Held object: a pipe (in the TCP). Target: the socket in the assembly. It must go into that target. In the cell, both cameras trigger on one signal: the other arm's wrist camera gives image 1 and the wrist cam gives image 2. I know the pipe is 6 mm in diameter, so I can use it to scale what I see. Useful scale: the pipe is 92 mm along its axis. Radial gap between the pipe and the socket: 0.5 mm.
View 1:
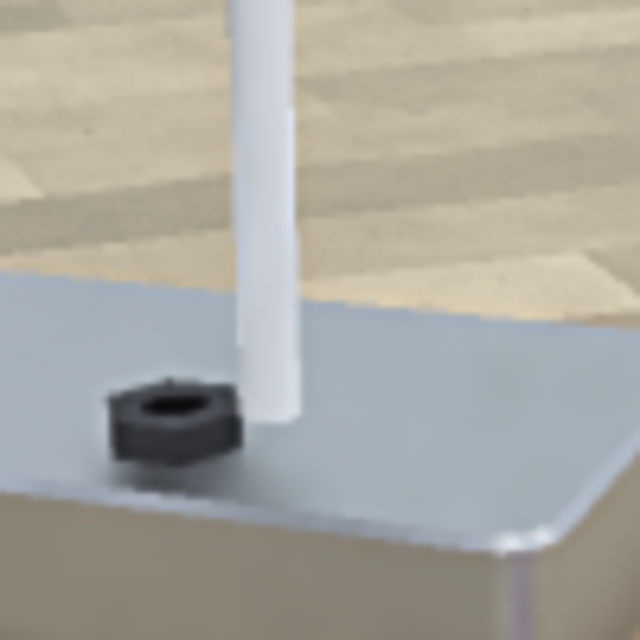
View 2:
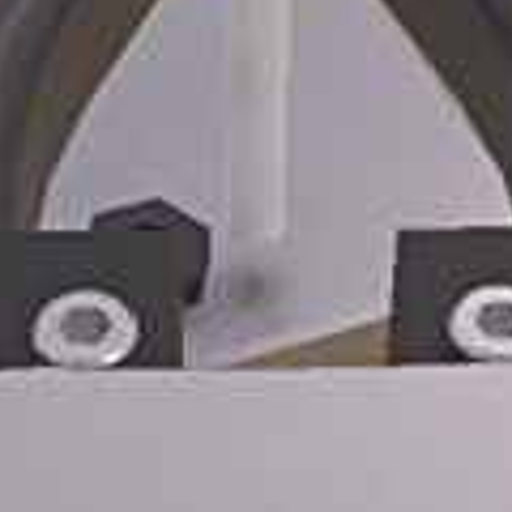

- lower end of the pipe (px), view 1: [270, 412]
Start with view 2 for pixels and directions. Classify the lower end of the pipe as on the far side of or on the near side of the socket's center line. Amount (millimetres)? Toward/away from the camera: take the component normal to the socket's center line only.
far side, 1.6 mm
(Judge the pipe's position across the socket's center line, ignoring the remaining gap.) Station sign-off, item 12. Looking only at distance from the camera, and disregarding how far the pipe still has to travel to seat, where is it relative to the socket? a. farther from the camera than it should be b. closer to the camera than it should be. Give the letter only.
a
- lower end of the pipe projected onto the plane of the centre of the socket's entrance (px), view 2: [256, 233]
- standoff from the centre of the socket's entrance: 1.2 mm
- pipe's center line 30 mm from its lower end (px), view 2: [258, 14]
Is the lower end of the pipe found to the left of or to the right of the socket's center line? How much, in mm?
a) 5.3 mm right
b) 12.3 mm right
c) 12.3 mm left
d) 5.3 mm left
b
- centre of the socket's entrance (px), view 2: [145, 245]
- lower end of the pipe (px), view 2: [256, 225]
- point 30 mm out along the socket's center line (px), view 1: [157, 120]
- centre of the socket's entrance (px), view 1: [173, 403]
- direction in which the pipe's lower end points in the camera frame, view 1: [0.02, 0.96, 0.28]
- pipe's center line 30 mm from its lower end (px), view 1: [262, 121]
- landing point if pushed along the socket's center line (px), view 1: [271, 423]
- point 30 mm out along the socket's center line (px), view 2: [135, 39]
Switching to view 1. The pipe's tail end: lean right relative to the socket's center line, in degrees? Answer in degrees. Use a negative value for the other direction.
+1
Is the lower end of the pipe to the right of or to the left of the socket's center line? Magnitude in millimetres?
right, 9.7 mm
